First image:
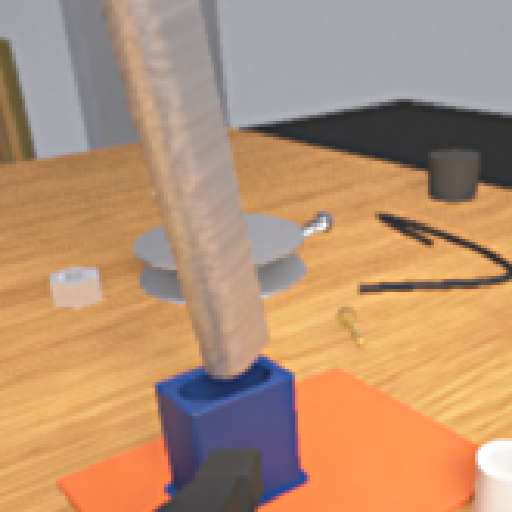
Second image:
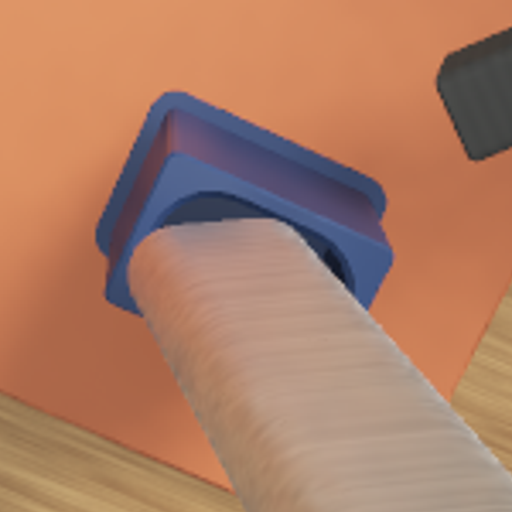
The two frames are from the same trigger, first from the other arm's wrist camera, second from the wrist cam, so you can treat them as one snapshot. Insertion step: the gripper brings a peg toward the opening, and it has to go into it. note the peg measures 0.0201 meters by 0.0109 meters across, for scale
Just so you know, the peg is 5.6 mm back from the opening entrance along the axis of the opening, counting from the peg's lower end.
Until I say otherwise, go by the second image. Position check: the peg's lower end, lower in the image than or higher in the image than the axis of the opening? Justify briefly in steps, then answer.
Tip at [218, 270], opening at [249, 276]
Gap along the axis ≈ 5.6 mm
Pushed straight in, it lands at [217, 258]
Its miss has a component of 17.7 px toward the top of the picture
Scale that way ≈ 8.71 px/mm
Offset = 17.7 / 8.71 = 2.0 mm
Final answer: Higher
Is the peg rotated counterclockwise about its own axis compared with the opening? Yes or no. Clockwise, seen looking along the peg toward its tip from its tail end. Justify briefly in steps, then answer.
Across its tip, its midline runs from [128, 278] to [306, 261]
Matched to the opening, that would run from [136, 236] to [297, 303]
So it's rolled about 28° counterclockwise
Final answer: Yes
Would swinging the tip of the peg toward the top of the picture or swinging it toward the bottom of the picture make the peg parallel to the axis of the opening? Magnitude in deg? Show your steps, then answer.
Tip at [218, 270]
50 mm back along its center line: [319, 416]
If it were straight, that would be at [231, 404]
The difference has a component of 14.2 px toward the bottom of the picture
At about 10.93 px/mm, that's 14.2 / 10.93 = 1.3 mm
Its tail end leans asin(1.3 / 50) = 1° that way, so its tip points toward the top of the picture
Final answer: Down, 1°
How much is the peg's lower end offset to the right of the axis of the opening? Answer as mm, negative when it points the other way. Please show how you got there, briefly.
Tip at [218, 270], opening at [249, 276]
Gap along the axis ≈ 5.6 mm
Pushed straight in, it lands at [217, 258]
Its miss has a component of 32.1 px left
Scale that way ≈ 8.92 px/mm
Offset = 32.1 / 8.92 = 3.6 mm
Final answer: -3.6
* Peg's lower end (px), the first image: [238, 352]
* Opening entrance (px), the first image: [224, 378]
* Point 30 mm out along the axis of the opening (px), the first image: [209, 255]
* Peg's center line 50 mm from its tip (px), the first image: [184, 136]
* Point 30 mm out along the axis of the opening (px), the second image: [259, 347]
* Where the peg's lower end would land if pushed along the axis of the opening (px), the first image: [240, 373]
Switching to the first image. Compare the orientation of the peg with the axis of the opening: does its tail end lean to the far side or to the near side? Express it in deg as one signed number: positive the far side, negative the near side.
-6
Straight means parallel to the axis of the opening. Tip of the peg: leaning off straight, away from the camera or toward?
Away
